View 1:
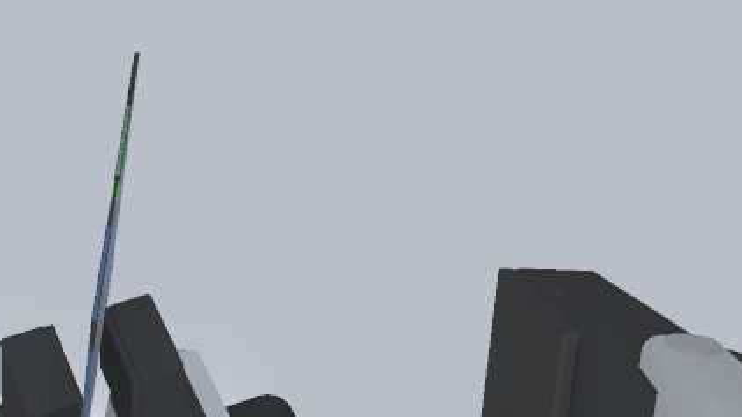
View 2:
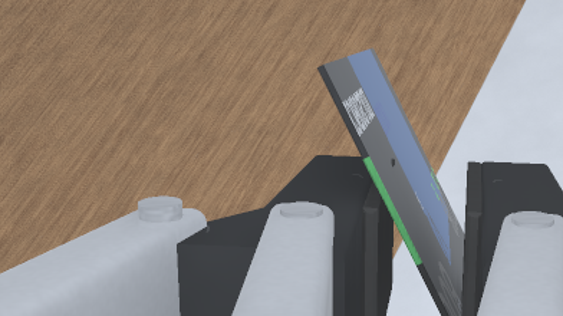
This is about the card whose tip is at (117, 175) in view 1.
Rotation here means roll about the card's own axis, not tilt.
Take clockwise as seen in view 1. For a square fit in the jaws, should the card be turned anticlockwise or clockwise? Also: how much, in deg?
anticlockwise, 28 deg

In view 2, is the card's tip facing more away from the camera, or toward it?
away

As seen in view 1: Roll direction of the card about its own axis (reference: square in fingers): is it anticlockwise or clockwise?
clockwise

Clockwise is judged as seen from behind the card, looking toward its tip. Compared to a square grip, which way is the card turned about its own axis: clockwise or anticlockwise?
anticlockwise
